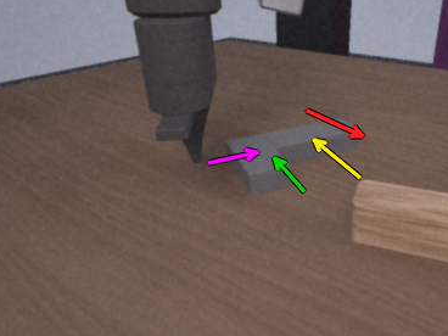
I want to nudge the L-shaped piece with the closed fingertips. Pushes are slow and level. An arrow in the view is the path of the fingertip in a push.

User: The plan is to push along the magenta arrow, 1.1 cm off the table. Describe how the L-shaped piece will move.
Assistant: It slides along with almost no turn.
